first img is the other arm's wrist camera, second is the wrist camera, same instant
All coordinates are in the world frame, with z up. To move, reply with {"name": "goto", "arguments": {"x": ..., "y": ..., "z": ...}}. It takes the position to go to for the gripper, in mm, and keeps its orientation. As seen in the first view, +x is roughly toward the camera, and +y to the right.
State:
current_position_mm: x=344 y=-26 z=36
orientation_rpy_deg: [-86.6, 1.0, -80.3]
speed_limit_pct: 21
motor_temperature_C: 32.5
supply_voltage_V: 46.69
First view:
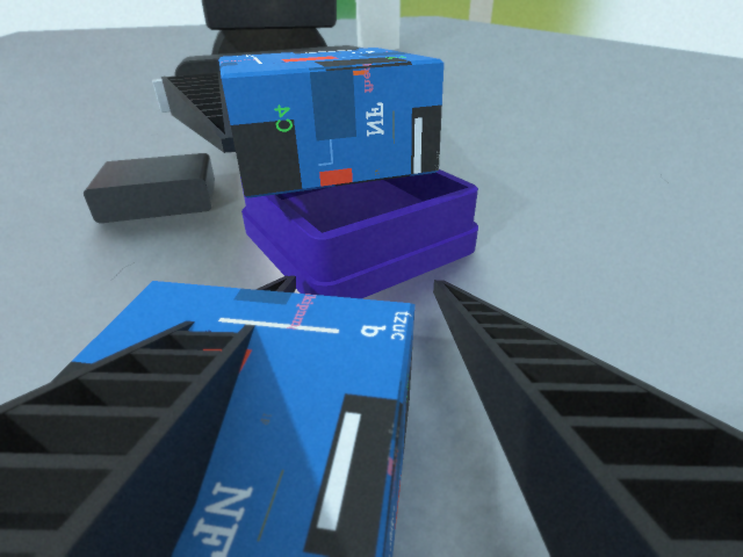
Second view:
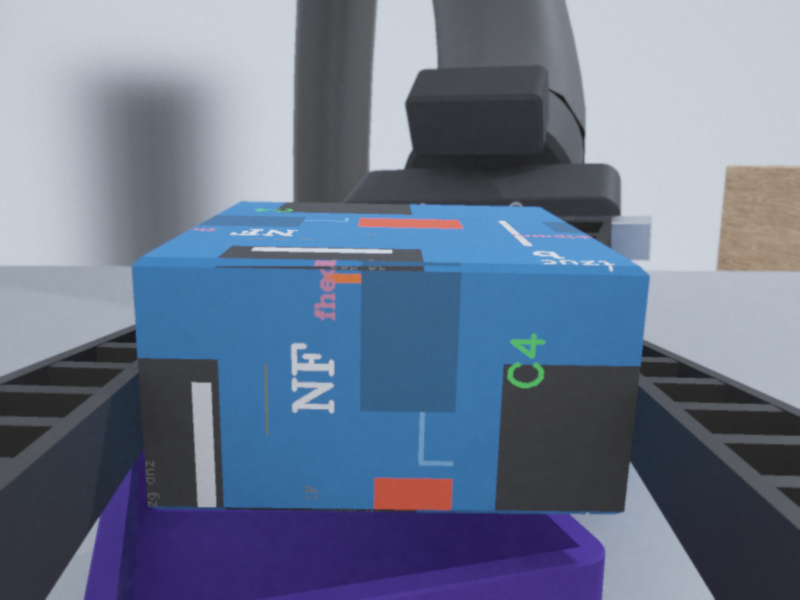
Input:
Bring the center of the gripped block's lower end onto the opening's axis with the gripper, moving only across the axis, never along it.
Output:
{"name": "goto", "arguments": {"x": 340, "y": -16, "z": 36}}

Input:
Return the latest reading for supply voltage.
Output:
46.69 V

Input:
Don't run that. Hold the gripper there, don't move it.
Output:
{"name": "goto", "arguments": {"x": 344, "y": -26, "z": 36}}
